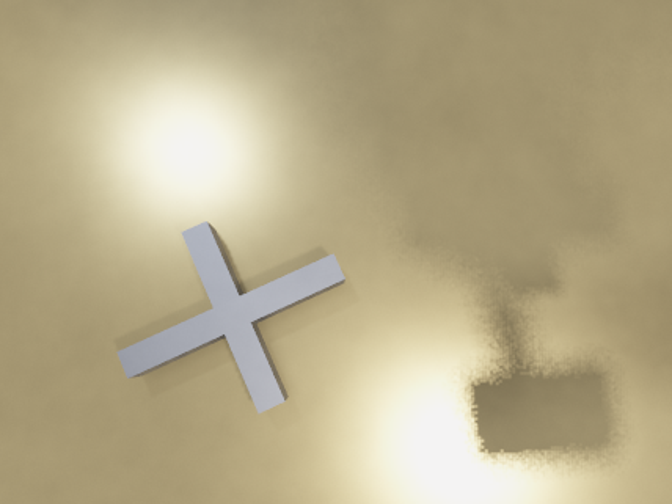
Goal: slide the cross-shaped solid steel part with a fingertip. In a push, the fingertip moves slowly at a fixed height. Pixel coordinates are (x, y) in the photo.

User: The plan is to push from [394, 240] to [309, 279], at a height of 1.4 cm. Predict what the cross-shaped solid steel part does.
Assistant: It slides along with almost no turn.
